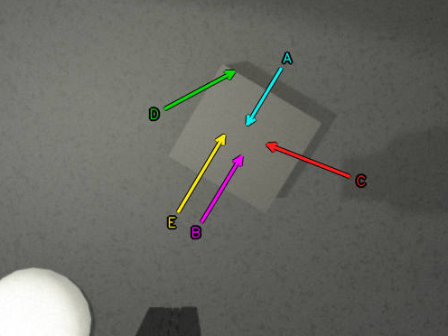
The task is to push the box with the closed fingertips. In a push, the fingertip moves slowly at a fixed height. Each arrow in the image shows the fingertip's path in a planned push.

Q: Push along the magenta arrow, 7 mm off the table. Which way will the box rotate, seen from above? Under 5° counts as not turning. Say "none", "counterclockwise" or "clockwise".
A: counterclockwise
